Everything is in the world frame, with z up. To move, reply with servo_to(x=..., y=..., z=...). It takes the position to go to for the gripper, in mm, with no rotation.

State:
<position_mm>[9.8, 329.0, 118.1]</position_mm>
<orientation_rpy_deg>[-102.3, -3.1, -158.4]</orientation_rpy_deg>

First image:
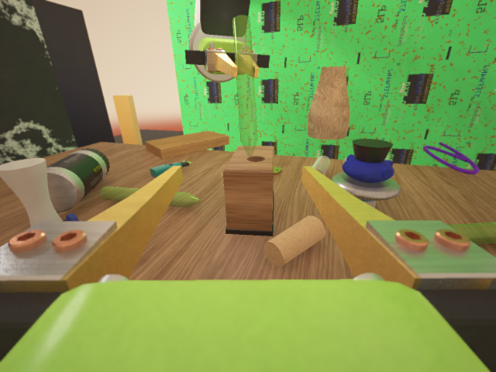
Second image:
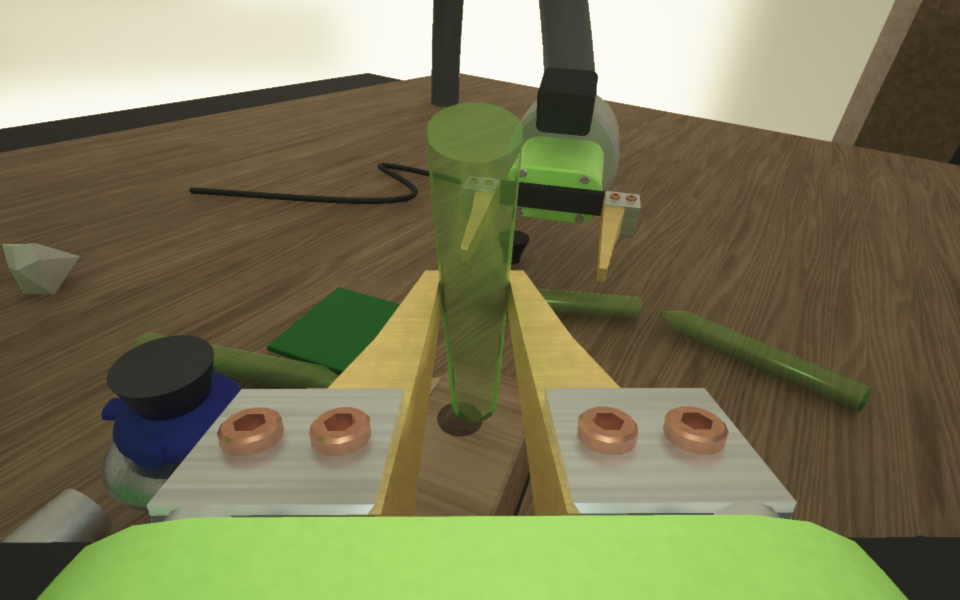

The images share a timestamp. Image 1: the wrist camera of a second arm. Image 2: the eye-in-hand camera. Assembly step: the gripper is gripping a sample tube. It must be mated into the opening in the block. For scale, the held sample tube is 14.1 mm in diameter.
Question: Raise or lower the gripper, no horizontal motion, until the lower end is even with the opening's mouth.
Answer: servo_to(x=9.8, y=329.0, z=115.6)
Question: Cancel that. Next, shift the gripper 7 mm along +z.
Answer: servo_to(x=9.8, y=329.0, z=125.1)
